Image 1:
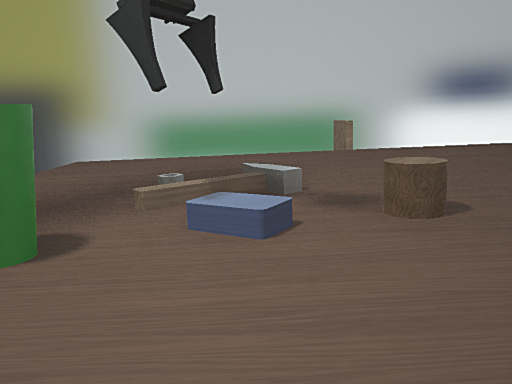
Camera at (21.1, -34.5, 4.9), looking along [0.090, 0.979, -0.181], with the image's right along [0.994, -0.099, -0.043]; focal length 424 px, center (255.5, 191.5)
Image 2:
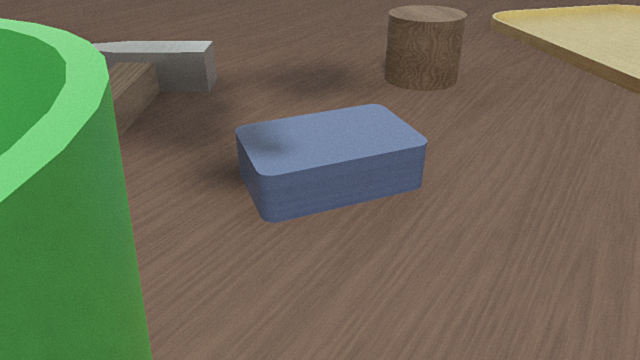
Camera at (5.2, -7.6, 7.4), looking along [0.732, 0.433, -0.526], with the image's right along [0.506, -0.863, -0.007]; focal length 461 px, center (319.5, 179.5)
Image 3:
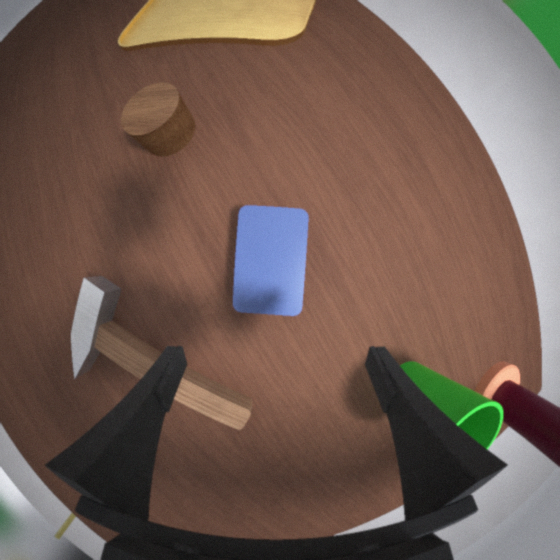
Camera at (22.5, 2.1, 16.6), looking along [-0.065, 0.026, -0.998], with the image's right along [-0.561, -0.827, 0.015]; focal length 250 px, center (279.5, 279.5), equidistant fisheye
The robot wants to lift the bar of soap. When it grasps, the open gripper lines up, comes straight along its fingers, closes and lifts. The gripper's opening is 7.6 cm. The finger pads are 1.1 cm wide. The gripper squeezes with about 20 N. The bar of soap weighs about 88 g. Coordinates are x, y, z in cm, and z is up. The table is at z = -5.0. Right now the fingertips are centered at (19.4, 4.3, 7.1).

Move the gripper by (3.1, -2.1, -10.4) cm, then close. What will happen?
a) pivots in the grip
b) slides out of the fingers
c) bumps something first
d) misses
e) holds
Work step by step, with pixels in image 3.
Open fingertips: (229, 264) and (323, 264)
Their height above the table: 1.7 cm
Way in: clear.
The fingers overlap it by 1.0 cm from their tips.
Width at the pads: 5.4 cm
Once gripped, the pads press on it head-on.
Weight: about 88 g
Center of mass: (270, 260)
The pads can hold that.
Answer: e

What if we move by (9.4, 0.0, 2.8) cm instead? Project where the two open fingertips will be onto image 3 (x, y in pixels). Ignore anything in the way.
(50, 169) and (226, 131)

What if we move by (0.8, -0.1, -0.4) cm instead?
(179, 334) and (355, 336)

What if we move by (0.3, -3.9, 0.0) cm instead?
(256, 297) and (431, 295)

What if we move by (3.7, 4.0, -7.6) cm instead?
(153, 304) and (252, 307)

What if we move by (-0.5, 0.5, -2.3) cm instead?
(199, 351) and (347, 352)

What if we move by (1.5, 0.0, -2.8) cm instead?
(187, 313) and (334, 314)

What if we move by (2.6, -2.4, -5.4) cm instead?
(221, 268) and (346, 268)

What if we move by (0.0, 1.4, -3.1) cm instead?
(186, 347) and (325, 350)
